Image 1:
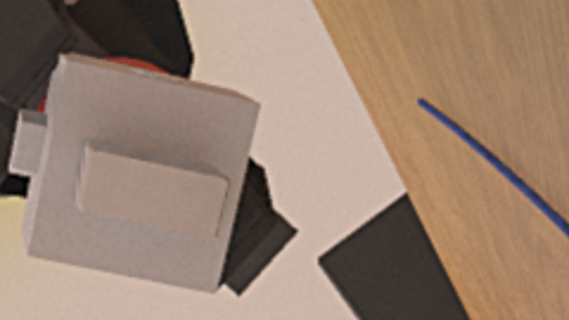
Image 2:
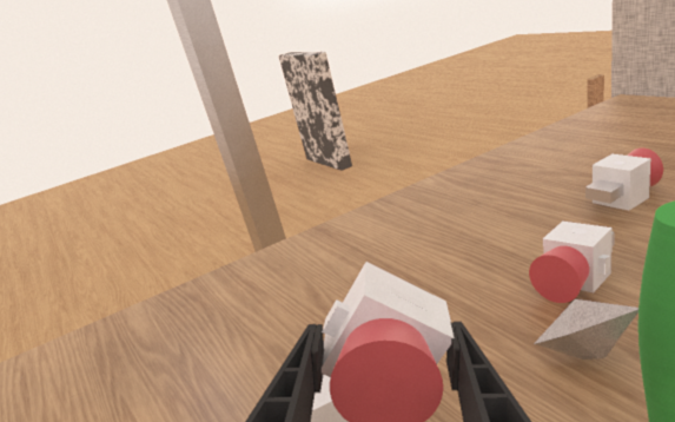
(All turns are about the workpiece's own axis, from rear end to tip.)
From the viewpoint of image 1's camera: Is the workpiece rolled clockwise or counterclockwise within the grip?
Counterclockwise
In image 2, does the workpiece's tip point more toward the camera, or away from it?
Away
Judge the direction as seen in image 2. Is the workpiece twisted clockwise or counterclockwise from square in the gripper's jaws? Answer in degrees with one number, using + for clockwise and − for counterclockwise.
29.5
